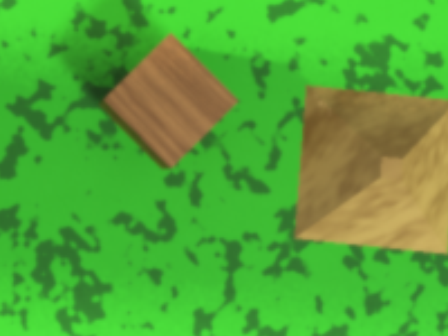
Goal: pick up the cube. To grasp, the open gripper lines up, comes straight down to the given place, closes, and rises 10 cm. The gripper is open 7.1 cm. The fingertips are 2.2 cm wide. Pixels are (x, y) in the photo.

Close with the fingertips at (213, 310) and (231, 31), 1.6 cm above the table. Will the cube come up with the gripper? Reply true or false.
false
